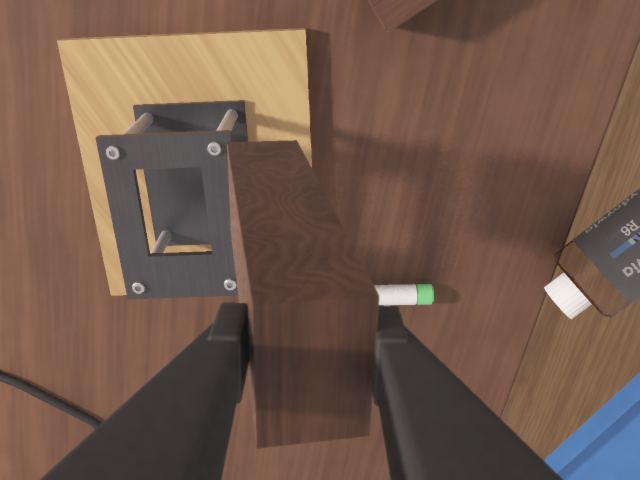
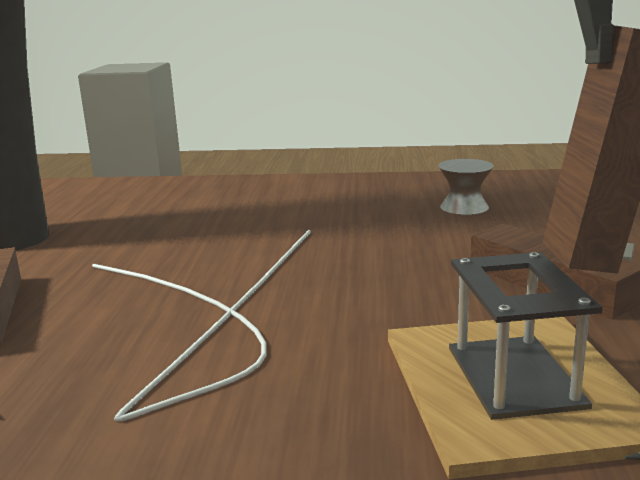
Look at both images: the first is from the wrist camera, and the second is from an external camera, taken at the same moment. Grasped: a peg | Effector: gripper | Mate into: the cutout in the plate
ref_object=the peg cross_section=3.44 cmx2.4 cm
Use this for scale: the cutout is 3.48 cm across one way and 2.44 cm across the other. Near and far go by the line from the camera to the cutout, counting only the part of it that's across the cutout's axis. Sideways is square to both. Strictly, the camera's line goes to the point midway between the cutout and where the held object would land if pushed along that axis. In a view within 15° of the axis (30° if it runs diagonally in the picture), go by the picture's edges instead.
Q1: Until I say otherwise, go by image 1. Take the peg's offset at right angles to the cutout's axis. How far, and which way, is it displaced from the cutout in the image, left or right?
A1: 26.3 mm right
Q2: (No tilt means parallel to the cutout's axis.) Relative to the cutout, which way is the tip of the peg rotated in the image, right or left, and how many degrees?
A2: Left, 9 degrees
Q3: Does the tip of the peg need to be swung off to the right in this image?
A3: Yes.
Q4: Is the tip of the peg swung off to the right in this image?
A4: No.
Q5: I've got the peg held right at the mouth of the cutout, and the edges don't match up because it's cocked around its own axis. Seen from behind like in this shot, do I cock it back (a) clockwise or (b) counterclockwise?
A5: b
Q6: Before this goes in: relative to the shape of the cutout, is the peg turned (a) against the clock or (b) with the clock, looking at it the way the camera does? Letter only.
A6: b
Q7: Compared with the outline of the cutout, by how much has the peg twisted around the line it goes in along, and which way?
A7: Clockwise, 3°.
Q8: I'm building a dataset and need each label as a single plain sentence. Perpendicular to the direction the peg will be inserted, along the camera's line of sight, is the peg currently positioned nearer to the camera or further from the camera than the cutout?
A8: It is positioned nearer to the camera.
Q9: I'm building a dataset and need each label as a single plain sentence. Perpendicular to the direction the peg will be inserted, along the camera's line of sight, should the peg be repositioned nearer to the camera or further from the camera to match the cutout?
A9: It should be repositioned further from the camera.
